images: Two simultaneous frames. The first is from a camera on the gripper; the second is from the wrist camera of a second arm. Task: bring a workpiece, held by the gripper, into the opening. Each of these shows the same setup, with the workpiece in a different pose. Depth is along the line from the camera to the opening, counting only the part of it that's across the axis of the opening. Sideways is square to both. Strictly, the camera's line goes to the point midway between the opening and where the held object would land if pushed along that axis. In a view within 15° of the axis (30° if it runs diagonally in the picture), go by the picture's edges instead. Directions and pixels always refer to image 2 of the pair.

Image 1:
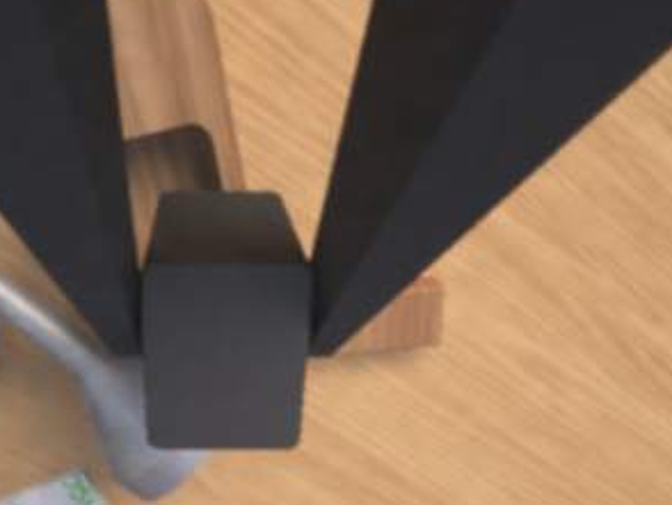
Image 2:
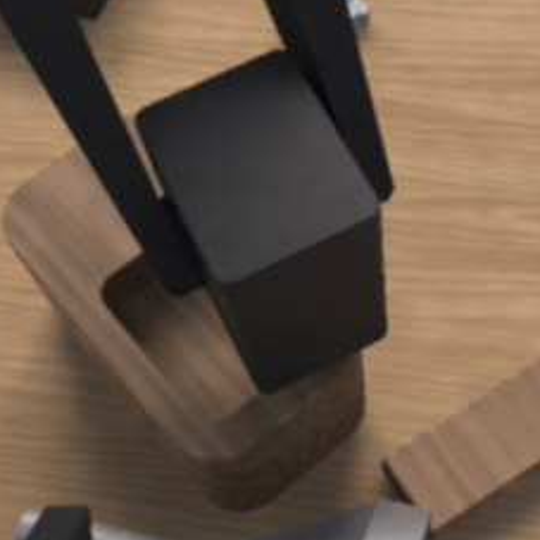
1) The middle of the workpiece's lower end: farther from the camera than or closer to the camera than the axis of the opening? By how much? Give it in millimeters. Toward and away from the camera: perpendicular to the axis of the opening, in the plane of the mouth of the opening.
6 mm closer
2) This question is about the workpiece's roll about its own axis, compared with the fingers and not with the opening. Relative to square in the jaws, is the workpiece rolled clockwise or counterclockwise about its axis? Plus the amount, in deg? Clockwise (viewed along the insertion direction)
0°
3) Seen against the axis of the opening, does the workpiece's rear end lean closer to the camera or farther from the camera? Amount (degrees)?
1° farther
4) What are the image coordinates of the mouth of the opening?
[212, 309]
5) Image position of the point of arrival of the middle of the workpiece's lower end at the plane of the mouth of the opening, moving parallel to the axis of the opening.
[291, 312]
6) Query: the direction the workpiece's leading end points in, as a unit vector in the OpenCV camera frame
[0.05, 0.41, 0.91]
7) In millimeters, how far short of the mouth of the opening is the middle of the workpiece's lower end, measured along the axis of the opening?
10 mm

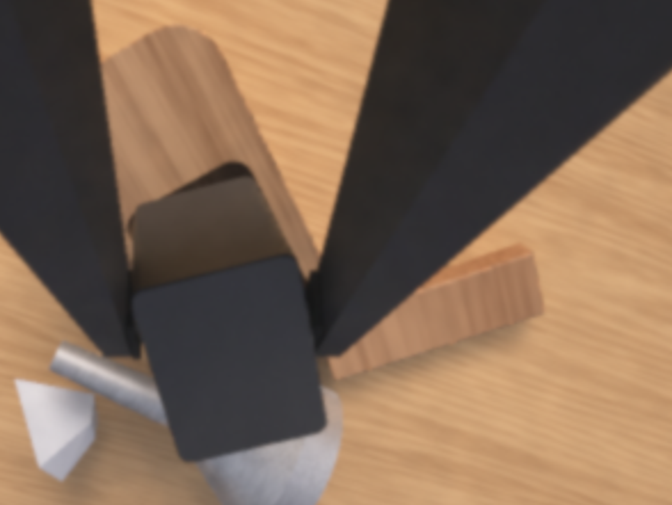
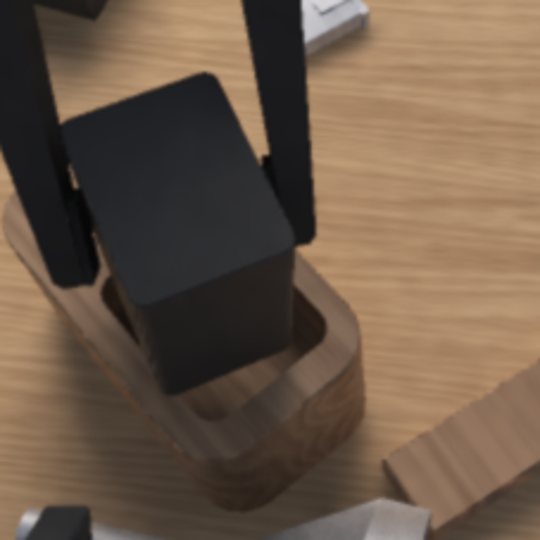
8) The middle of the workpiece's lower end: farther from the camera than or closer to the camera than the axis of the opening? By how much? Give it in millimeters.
2 mm farther
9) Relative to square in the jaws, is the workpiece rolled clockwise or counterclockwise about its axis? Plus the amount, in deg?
14° counterclockwise
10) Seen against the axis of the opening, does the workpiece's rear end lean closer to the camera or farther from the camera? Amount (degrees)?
5° closer
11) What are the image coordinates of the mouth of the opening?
[212, 309]
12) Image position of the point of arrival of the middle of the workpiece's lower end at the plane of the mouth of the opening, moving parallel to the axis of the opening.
[200, 305]
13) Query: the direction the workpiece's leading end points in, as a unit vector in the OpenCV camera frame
[-0.07, 0.36, 0.93]
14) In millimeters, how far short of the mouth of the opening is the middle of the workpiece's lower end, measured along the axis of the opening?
5 mm

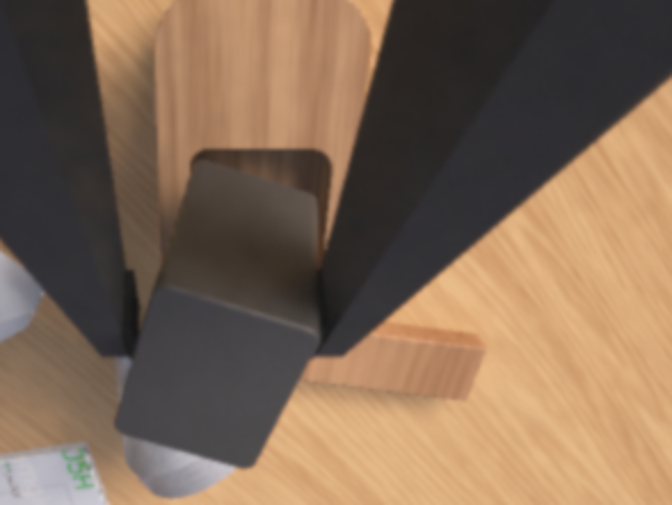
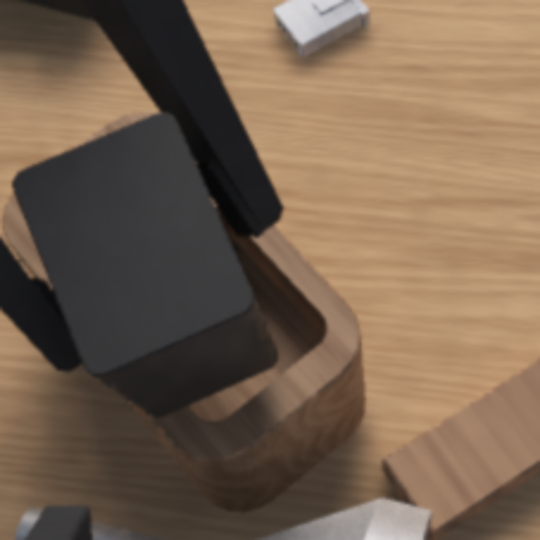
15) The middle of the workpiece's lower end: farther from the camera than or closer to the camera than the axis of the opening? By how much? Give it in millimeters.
2 mm closer
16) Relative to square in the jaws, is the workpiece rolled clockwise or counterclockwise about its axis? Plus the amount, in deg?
15° clockwise
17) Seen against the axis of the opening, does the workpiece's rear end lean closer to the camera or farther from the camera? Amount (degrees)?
11° closer
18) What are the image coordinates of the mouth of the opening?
[212, 309]
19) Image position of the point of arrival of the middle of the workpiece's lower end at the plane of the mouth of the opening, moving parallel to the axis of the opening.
[188, 326]
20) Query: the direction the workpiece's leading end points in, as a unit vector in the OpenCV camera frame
[0.01, 0.22, 0.97]
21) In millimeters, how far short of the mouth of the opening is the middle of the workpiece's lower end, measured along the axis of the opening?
8 mm

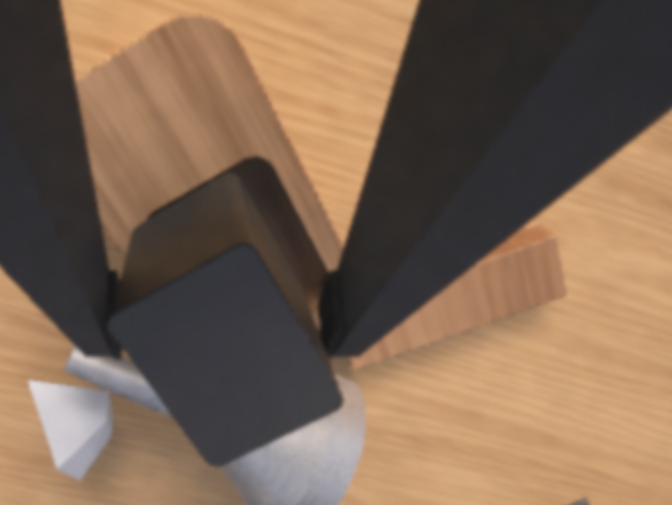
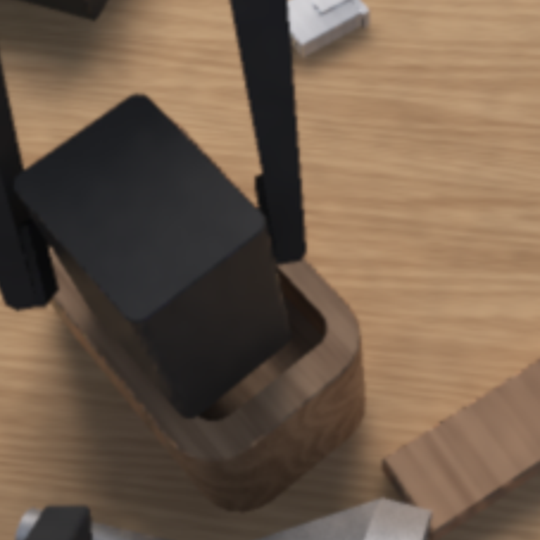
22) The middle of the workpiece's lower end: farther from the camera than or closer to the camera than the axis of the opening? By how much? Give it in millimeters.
0 mm
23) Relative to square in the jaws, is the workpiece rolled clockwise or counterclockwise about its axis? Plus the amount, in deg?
31° counterclockwise
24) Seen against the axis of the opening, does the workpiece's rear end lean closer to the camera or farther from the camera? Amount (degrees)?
0°
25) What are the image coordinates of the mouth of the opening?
[212, 309]
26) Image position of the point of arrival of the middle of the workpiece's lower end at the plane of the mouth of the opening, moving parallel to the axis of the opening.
[188, 318]
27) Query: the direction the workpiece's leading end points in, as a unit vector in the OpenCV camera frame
[0.04, 0.40, 0.91]
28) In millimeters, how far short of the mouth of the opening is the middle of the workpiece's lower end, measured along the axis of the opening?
0 mm
